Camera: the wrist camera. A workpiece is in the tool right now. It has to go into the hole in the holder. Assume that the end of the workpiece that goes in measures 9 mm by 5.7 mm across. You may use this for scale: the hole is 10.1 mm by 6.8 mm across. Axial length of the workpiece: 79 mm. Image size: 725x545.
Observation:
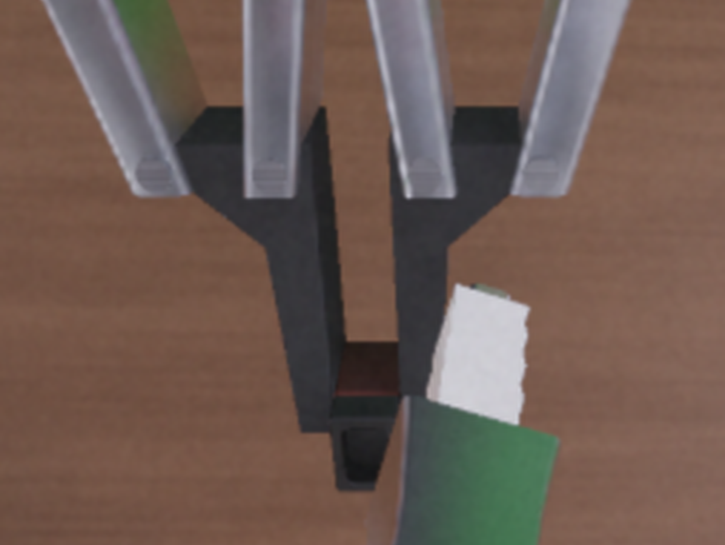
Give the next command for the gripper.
Swing the workpiece's tail end 3° right, pivoting on its tip. Twist it 17° counterclockwise, as seen from its tail end. Move the workpiece 15 mm left and 26 mm to the far side. Then guide it straight in.
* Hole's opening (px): [366, 457]
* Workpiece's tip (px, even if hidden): [481, 315]
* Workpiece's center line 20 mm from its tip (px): [471, 394]
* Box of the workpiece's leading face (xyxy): [454, 281, 510, 347]
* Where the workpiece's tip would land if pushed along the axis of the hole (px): [482, 313]
